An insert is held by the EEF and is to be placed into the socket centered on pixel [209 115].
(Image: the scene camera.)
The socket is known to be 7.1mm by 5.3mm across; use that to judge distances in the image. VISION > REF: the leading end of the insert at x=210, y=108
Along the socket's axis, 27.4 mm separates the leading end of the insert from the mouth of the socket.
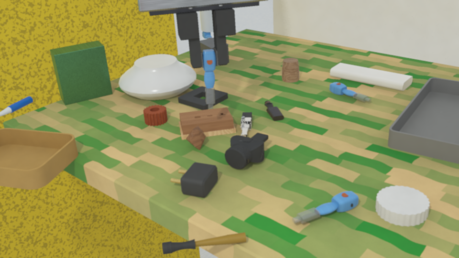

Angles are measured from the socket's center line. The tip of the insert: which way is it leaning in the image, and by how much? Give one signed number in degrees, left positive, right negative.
2.8°
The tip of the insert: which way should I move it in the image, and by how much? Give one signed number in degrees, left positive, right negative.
-2.8°
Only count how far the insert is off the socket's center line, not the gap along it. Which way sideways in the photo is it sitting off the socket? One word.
right
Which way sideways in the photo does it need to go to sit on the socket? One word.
left
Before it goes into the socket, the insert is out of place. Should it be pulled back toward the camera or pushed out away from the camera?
Pushed out
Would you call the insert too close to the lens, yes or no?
Yes
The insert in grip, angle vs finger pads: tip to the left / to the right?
left
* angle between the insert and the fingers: 2.5°
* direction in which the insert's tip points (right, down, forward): [0.03, 0.93, 0.36]
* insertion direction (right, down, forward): [0.07, 0.93, 0.36]
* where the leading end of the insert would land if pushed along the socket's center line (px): x=212, y=129
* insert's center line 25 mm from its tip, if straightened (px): x=208, y=88
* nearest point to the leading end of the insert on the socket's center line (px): x=207, y=96
